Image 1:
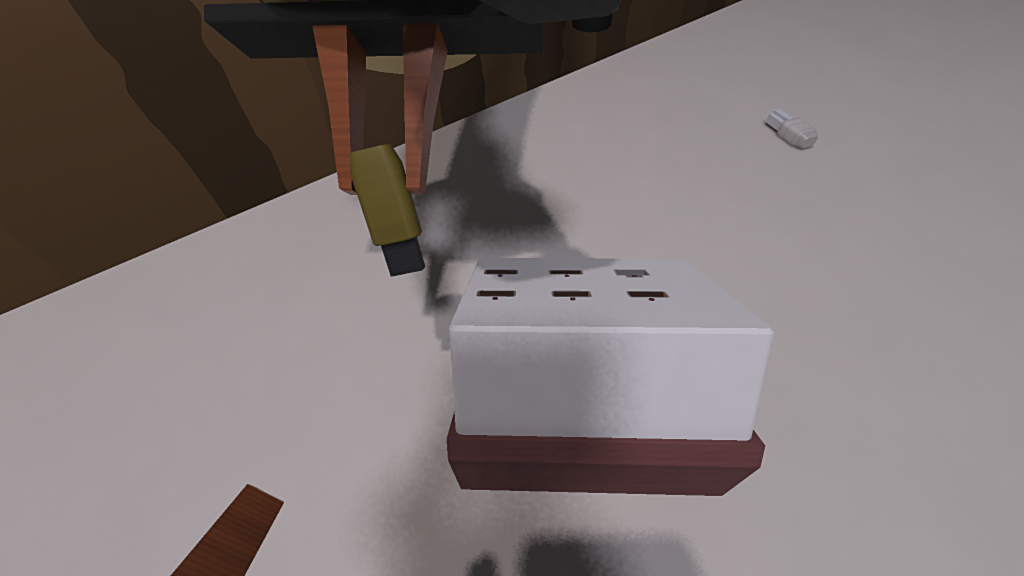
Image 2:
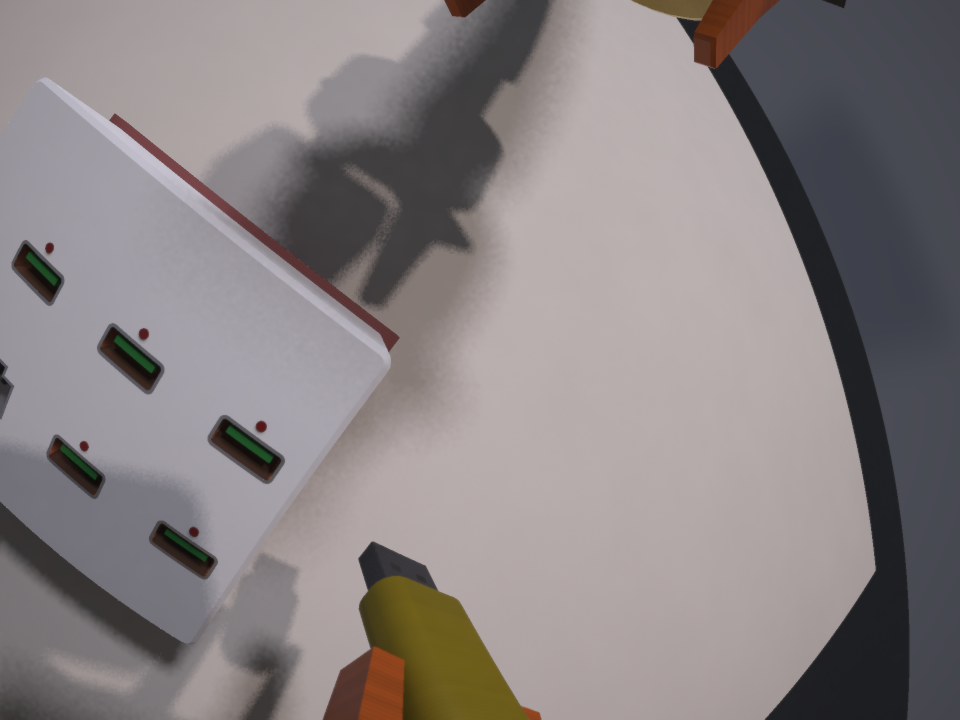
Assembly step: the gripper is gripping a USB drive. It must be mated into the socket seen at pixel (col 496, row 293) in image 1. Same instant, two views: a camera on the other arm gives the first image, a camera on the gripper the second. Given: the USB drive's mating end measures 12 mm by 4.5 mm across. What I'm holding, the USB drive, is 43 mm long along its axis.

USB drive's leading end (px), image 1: (408, 272)
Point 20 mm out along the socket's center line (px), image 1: (495, 239)
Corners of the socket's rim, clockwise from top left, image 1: (479, 290), (514, 291), (513, 296), (477, 296)
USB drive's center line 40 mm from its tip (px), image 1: (373, 157)
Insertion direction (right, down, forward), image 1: [0.01, 0.94, 0.33]
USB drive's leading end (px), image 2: (392, 562)
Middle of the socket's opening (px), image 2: (245, 450)
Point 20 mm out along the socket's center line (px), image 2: (216, 492)
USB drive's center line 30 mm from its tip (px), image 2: (450, 694)
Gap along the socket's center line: 8.2 mm
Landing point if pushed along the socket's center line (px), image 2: (389, 540)
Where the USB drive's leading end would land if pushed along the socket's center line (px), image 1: (410, 293)

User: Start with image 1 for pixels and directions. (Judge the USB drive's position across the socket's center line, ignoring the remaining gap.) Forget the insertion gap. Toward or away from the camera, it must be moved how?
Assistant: Toward the camera

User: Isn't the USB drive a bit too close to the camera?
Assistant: No

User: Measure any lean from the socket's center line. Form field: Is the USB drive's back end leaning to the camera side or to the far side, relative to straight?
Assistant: The back end leans 3° to the far side.

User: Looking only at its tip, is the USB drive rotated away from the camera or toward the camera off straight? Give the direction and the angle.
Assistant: Toward the camera, 3°

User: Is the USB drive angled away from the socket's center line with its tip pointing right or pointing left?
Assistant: Right

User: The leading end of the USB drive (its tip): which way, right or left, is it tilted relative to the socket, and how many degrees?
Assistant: Right, 11°

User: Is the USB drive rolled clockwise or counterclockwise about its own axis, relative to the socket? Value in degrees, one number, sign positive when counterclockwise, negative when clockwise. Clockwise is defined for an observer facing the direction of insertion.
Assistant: 0

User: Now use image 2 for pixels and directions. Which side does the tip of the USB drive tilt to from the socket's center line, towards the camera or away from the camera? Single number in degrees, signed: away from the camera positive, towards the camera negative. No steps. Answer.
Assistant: -5

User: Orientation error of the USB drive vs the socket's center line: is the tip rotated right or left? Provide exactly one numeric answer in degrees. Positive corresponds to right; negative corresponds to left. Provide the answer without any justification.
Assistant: -11

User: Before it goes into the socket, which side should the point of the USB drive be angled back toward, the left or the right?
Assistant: It should be angled back toward the right.
